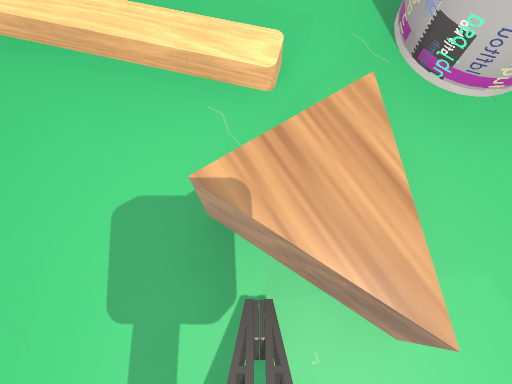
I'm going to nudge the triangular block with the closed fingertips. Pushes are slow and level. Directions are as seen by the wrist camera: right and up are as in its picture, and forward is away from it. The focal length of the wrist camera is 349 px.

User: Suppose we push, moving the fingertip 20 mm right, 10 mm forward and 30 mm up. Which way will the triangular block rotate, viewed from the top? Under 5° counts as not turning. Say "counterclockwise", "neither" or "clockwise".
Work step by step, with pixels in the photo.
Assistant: The push goes from [259, 309] to [307, 227].
In the photo, it goes mostly up.
The center of mass is at [322, 207]. Projected to the push's height, it's at [317, 217].
The push's line passes through the center of mass.
Pushing up, through the center of mass, slides it with almost no turn.
Answer: neither
